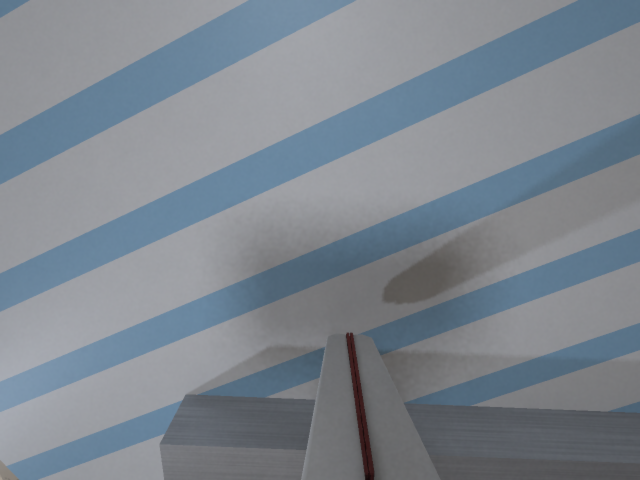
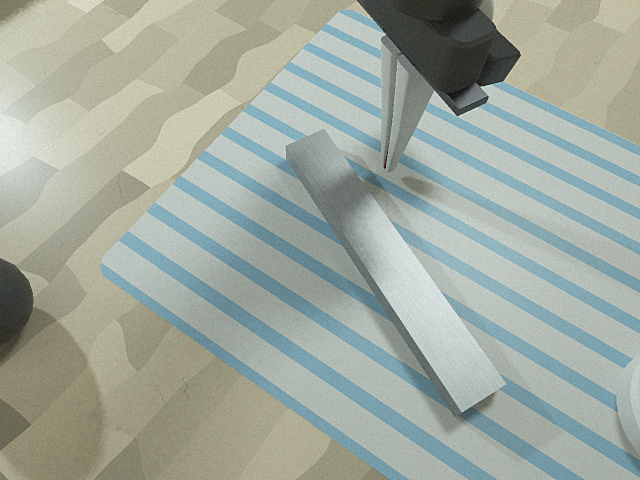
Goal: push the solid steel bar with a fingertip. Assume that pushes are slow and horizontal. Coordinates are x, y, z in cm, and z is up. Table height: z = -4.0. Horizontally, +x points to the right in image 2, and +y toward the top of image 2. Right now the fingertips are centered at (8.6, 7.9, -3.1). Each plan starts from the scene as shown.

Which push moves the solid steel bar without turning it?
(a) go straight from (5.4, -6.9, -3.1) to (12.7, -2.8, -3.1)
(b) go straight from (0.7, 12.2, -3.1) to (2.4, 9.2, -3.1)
(b)

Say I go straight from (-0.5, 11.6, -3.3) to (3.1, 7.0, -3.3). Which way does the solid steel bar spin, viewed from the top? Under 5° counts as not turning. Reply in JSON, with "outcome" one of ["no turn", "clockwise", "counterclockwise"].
{"outcome": "no turn"}

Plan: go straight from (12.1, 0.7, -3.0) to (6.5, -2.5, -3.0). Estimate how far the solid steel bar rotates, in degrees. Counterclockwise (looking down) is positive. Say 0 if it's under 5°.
-20

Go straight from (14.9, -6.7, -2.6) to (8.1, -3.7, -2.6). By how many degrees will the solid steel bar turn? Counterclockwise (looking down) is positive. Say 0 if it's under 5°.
-17

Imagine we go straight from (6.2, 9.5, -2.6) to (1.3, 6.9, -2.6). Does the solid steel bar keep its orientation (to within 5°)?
No.

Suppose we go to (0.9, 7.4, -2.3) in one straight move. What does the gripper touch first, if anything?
The solid steel bar

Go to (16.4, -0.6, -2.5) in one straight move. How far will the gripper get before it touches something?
All the way

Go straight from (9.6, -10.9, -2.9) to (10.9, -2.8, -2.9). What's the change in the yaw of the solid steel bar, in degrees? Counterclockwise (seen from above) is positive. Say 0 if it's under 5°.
17

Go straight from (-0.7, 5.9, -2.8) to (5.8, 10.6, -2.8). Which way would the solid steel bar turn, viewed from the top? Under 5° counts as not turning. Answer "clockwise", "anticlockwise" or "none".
clockwise

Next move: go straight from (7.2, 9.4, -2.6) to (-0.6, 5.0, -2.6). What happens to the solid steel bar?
It slides, and turns counterclockwise by about 25° (seen from above).

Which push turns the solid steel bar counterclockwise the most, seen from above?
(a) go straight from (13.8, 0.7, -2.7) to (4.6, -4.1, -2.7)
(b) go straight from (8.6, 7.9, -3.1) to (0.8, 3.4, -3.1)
(b)

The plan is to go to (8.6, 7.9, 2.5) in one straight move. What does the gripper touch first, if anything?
Nothing
